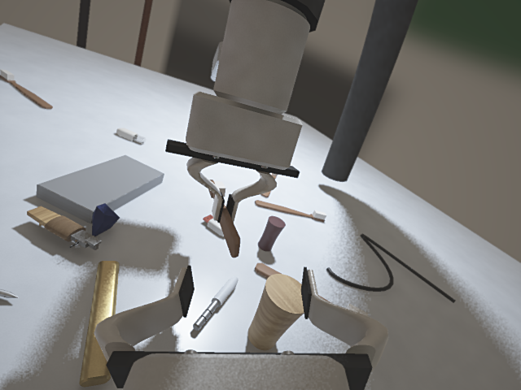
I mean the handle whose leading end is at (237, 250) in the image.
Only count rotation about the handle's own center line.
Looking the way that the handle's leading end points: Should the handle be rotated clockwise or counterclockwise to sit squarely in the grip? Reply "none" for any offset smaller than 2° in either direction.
Counterclockwise
